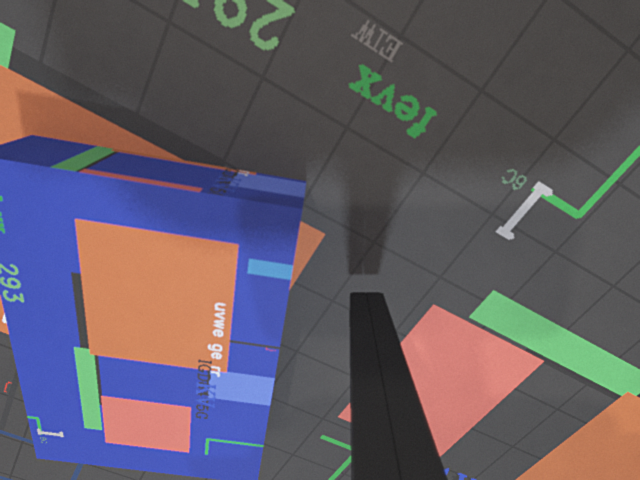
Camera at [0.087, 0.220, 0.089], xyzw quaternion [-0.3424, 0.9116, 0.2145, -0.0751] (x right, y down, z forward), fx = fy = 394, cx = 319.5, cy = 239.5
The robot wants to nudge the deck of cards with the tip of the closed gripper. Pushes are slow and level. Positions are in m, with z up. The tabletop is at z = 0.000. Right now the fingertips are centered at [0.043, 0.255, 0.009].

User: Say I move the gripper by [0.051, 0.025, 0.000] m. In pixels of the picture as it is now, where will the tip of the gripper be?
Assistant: [126, 245]

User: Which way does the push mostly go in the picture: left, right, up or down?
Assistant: left

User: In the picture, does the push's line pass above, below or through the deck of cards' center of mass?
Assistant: Above it

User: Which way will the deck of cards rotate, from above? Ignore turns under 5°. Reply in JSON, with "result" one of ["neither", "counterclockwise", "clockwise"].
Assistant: {"result": "counterclockwise"}
